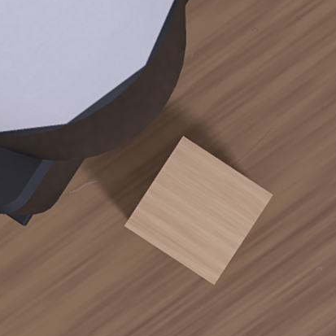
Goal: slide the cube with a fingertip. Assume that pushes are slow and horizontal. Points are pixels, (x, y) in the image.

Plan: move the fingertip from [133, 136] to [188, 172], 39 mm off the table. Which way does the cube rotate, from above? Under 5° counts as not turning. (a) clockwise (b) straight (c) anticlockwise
a

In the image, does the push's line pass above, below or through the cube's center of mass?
Above it

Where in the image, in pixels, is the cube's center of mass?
[198, 210]

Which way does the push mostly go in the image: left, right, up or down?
right
